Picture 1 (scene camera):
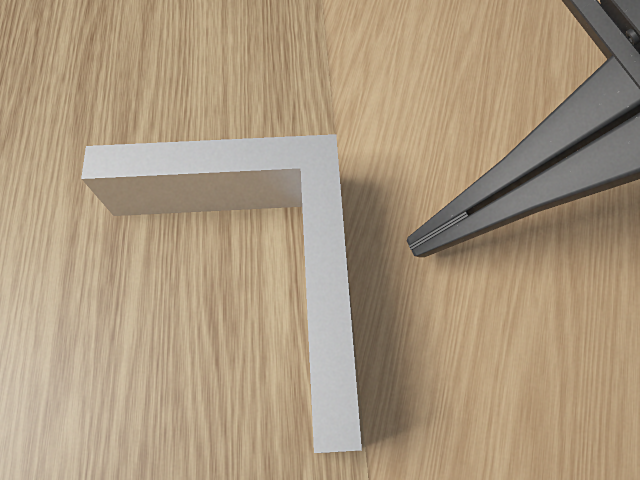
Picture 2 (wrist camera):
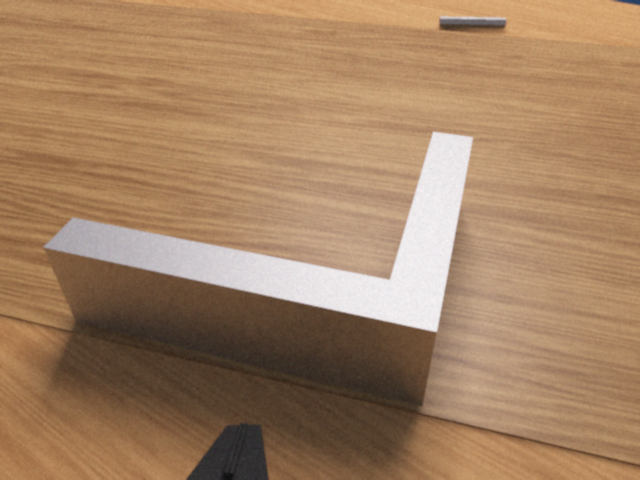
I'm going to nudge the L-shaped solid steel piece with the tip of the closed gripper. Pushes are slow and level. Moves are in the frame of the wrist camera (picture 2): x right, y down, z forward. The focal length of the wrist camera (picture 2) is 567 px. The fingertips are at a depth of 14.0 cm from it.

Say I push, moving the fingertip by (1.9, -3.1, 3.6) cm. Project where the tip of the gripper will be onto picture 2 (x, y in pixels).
(322, 297)

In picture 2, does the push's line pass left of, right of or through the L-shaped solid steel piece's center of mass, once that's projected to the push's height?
Through it

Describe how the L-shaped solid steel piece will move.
It slides along with almost no turn.
